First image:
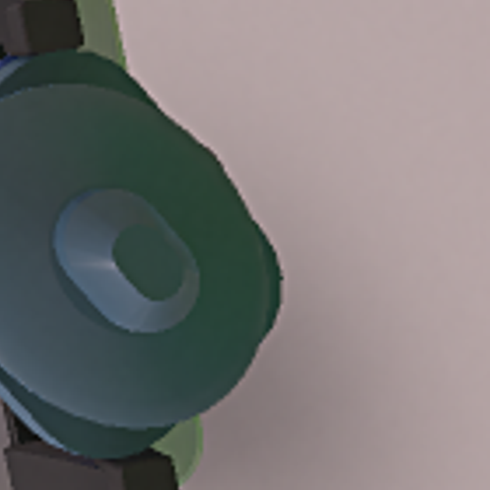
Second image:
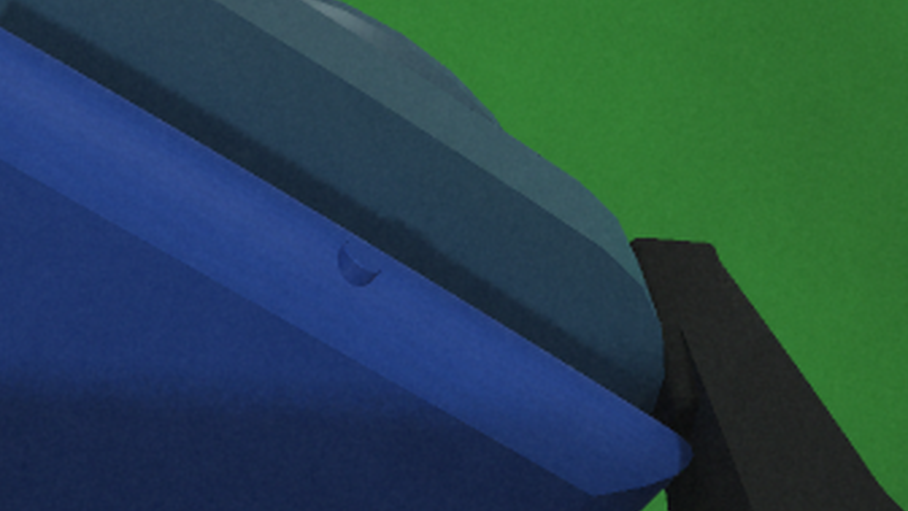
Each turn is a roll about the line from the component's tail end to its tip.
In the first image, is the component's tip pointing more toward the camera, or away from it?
toward

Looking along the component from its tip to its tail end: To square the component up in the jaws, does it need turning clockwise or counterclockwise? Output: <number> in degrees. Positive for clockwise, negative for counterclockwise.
30.4
